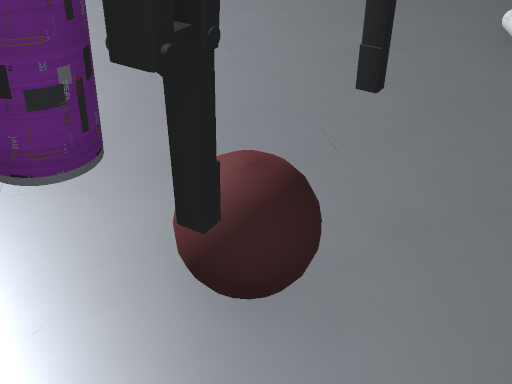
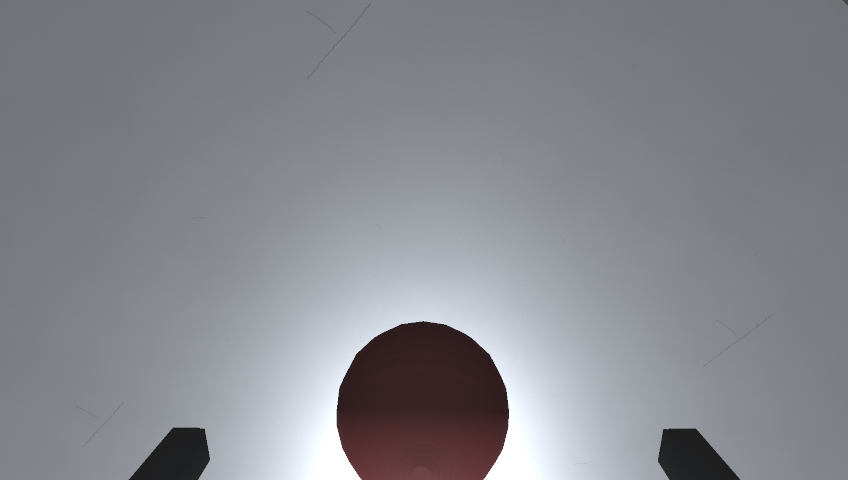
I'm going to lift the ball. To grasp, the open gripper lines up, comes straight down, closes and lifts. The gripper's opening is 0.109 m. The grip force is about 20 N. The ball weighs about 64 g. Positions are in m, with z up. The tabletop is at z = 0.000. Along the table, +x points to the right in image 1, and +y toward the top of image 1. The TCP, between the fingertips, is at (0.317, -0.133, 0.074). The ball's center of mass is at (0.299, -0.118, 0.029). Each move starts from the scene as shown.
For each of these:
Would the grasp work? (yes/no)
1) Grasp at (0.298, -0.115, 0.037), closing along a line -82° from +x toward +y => yes
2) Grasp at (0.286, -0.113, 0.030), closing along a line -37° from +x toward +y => yes
